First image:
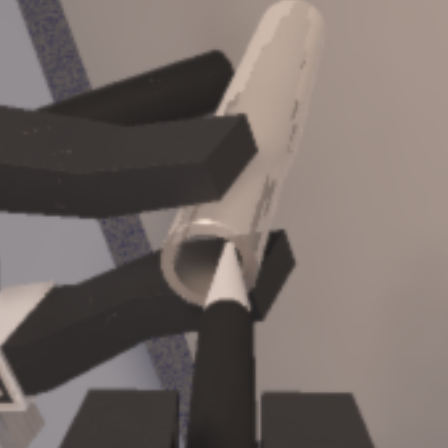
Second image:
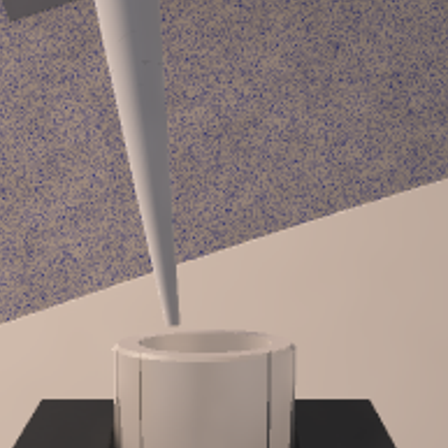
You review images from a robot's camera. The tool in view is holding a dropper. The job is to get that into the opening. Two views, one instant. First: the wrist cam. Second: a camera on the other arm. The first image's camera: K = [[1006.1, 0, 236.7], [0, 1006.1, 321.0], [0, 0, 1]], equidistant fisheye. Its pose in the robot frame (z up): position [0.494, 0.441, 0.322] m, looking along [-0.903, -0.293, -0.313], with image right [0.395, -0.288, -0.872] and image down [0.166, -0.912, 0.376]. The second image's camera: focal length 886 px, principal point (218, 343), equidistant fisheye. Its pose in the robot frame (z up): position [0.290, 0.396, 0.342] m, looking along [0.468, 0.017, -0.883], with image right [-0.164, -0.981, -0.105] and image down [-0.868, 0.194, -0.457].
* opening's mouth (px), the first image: (208, 265)
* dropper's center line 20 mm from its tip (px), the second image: (146, 138)
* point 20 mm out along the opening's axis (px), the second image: (204, 132)
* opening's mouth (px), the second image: (204, 342)
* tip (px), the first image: (229, 245)
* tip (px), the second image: (173, 326)

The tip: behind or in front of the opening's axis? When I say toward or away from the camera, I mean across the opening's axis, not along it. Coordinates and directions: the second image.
behind

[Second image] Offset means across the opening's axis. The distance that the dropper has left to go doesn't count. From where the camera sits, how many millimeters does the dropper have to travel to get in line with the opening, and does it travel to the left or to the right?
3.1 mm, to the right

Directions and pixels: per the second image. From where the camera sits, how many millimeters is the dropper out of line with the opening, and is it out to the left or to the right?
3.1 mm, to the left
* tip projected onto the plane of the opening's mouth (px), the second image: (173, 334)

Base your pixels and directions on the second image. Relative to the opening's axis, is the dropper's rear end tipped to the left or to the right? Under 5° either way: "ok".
left

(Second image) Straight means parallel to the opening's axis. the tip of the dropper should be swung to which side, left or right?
left
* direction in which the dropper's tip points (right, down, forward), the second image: [0.15, 0.99, -0.04]

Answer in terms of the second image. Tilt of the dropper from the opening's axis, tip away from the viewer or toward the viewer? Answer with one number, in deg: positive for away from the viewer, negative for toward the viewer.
-12

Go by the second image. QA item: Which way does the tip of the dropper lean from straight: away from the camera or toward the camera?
The tip leans 12° toward the camera.
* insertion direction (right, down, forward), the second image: [0.00, 0.99, 0.15]
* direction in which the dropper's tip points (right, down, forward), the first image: [0.00, -0.35, 0.94]
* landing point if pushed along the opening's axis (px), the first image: (230, 243)

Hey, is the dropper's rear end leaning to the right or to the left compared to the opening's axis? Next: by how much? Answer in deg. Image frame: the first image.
4° right
